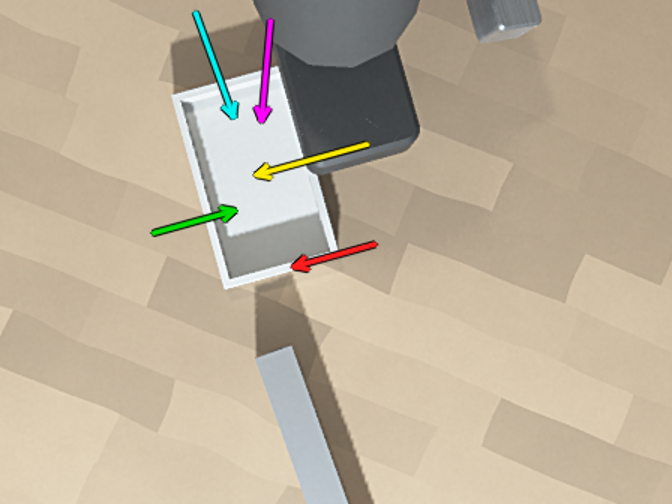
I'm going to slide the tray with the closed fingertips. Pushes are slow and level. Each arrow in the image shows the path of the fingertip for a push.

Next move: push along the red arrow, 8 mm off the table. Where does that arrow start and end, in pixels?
From [374, 244] to [294, 266]

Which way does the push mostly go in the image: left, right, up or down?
left

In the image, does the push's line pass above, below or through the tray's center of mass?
Below it

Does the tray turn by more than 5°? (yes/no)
yes
